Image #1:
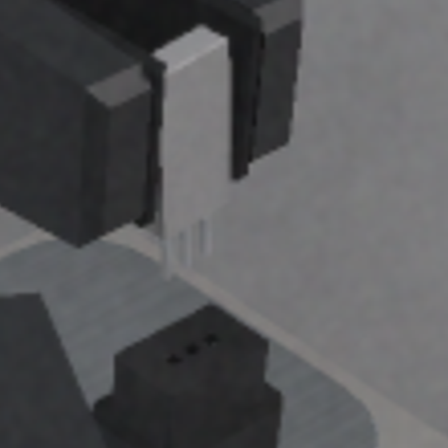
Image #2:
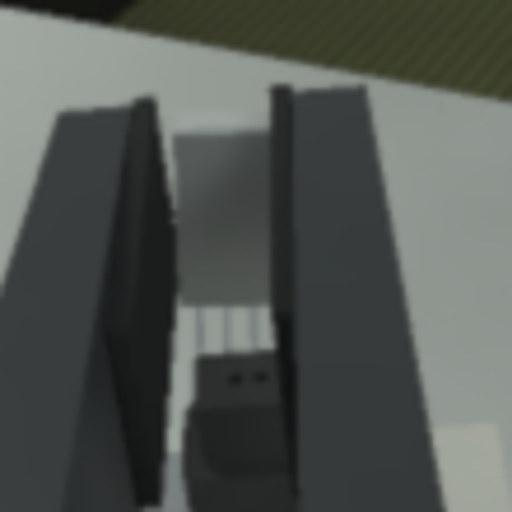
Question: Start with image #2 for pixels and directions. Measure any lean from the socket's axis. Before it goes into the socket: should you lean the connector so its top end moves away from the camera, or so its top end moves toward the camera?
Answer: away
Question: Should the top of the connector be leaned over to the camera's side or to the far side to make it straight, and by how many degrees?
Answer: To the far side, 2 degrees.
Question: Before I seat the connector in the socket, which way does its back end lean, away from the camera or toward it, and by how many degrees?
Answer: Toward the camera, by 2 degrees.
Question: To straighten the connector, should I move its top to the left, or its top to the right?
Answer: Top to the left
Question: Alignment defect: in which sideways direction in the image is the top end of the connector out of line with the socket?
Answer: Right
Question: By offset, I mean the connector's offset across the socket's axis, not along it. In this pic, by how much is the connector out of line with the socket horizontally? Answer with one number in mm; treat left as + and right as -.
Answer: +2.8 mm
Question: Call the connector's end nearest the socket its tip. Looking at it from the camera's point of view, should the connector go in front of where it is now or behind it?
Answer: behind
